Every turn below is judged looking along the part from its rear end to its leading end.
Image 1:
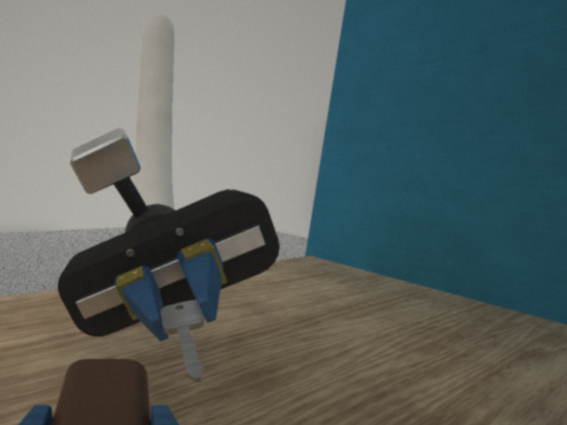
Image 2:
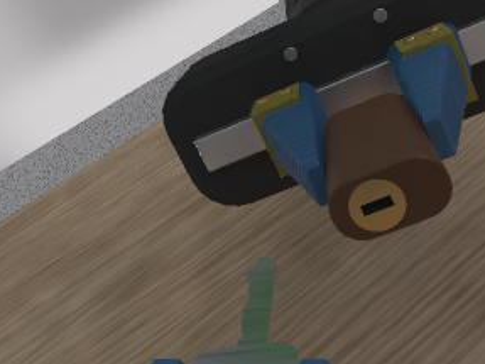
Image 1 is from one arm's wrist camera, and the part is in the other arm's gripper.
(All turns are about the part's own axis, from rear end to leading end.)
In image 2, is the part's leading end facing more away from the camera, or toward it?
away
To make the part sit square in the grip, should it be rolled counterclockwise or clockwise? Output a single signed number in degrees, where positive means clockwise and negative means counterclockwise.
9
